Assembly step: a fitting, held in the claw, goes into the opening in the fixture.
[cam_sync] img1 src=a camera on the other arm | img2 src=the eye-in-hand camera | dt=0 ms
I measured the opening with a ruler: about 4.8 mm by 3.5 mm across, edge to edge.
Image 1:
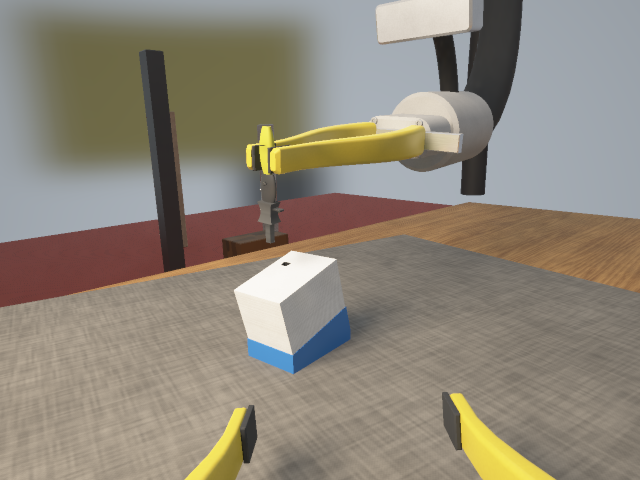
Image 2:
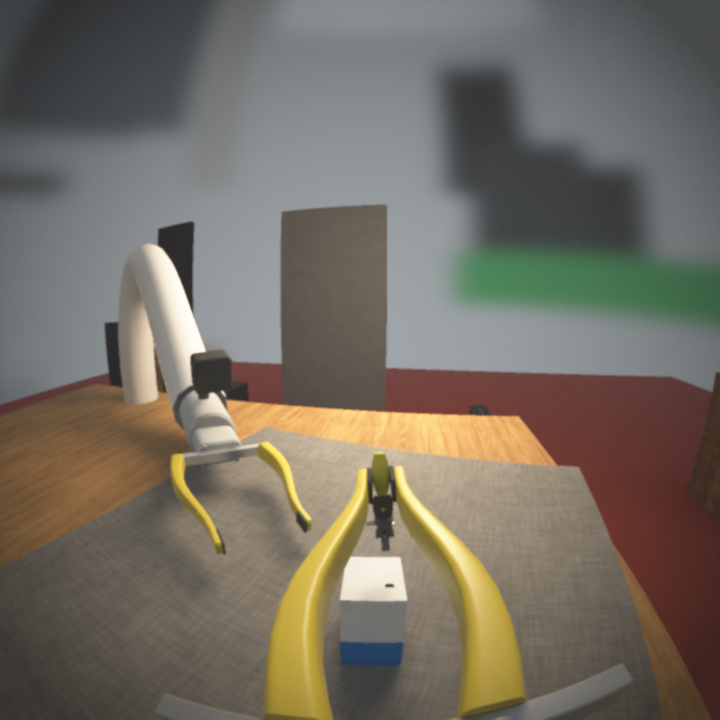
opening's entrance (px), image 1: (285, 264)
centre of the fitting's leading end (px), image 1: (270, 242)
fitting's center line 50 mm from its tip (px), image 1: (266, 141)
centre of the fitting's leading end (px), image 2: (385, 549)
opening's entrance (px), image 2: (389, 585)
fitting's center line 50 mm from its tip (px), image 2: (380, 466)
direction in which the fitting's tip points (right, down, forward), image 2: [0.08, 0.99, 0.11]
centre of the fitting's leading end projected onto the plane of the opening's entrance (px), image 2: (384, 576)
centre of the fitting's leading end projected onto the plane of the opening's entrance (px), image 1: (277, 272)
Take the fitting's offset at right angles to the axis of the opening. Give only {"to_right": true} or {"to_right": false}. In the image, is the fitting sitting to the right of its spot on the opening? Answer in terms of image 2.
{"to_right": false}
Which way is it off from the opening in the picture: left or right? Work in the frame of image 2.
Left
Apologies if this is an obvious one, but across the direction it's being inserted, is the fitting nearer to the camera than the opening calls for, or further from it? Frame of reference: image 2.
further
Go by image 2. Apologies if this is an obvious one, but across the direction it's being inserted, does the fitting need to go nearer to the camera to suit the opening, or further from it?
nearer
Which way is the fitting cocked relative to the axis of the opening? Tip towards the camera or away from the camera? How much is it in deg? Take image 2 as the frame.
away, 11 degrees
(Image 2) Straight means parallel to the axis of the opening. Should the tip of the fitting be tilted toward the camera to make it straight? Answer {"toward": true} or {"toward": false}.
{"toward": true}
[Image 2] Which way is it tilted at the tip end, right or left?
right
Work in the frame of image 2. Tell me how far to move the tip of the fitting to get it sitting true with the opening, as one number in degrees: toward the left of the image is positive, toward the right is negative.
4°
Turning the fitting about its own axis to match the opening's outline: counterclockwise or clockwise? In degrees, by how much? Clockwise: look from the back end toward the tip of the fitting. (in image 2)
Hard to tell from this view: somewhere between 18 degrees clockwise and 17 degrees counterclockwise. I'd look again from closer, or from another side.
